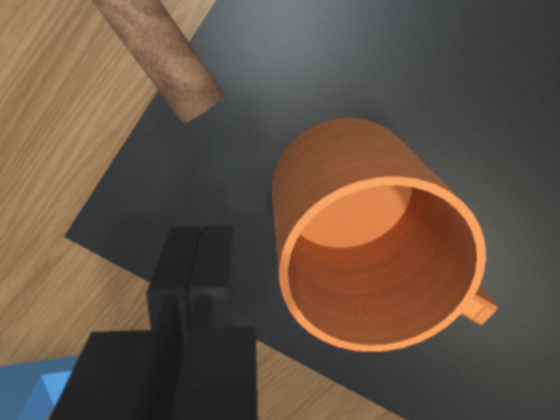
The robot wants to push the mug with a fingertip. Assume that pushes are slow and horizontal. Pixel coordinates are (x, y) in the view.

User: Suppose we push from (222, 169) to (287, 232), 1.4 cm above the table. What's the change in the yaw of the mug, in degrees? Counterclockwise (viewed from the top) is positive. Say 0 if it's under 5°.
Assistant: 27
